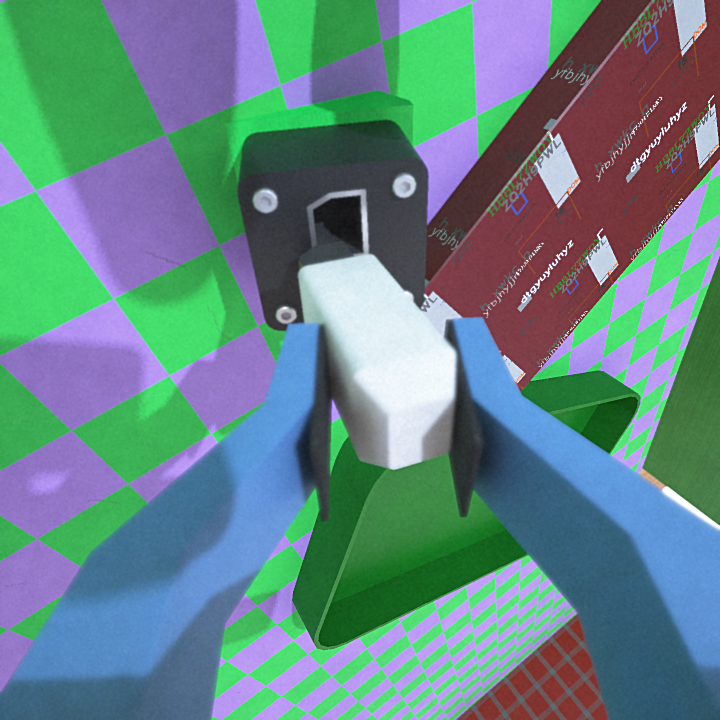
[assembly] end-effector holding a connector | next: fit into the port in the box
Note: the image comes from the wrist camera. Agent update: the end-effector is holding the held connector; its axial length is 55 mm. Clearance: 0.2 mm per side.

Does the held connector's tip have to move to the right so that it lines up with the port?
yes
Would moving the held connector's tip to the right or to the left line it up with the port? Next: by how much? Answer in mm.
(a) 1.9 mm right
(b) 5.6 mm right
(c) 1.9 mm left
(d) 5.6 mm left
b
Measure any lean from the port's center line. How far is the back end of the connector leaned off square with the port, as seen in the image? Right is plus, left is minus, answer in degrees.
11°
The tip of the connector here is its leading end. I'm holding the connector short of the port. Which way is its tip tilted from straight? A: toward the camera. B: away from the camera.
B
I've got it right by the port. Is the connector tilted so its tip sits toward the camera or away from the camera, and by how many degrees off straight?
Tip away from the camera, 2°
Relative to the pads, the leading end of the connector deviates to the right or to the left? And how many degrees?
left, 18°
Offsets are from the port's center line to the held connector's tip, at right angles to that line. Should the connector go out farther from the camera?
No
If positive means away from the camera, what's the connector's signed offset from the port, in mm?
+8.4 mm
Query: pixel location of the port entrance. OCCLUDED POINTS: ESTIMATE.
(338, 227)
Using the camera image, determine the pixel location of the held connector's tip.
(322, 272)
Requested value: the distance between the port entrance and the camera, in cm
11.5 cm
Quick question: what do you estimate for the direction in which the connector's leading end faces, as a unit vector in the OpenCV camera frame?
[-0.32, -0.56, 0.76]
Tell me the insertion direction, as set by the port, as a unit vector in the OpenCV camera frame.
[-0.14, -0.64, 0.75]
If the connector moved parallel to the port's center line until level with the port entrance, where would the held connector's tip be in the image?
(321, 265)
